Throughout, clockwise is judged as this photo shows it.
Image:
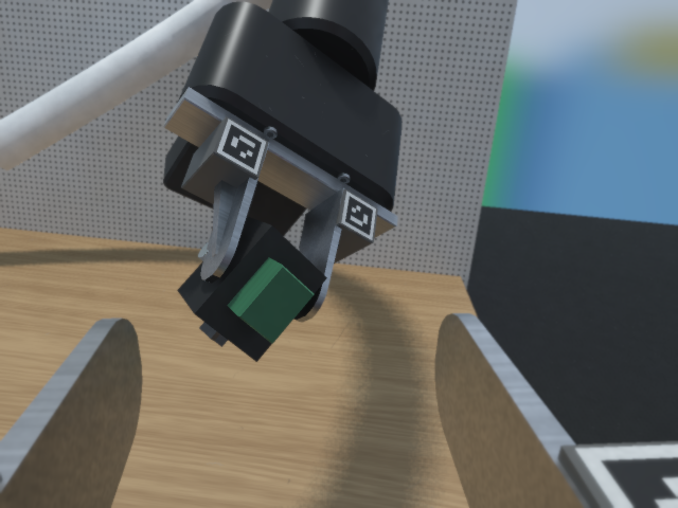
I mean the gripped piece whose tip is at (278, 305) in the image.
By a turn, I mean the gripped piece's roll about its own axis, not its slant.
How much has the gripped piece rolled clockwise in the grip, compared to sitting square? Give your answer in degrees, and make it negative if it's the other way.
15
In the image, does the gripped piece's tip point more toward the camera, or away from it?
toward
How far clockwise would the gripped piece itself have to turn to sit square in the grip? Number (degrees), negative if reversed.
-15
